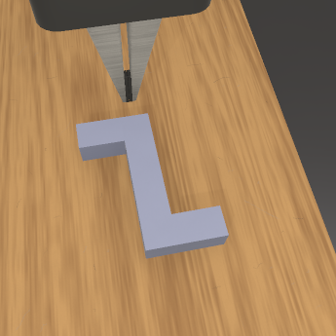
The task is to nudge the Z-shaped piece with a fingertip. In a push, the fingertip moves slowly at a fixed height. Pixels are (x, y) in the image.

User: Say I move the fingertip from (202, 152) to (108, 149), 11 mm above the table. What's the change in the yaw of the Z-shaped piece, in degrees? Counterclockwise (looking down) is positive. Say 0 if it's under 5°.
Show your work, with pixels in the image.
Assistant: In the image, it goes mostly left.
The center of mass is at (146, 181).
The push's line passes above the center of mass.
Pushing left, above the center of mass, turns it counterclockwise.
Answer: 30
